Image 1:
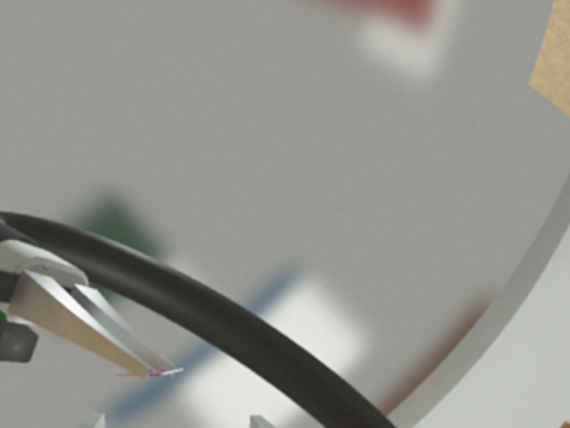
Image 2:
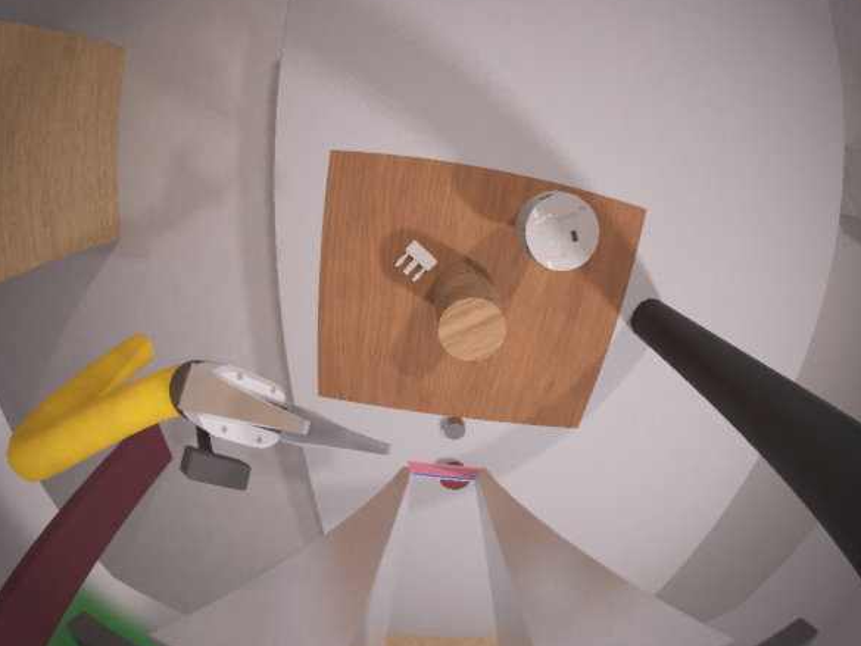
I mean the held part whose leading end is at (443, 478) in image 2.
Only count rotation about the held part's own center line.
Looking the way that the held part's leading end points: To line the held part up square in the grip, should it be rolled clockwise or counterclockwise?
Counterclockwise
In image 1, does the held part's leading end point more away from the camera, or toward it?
Toward
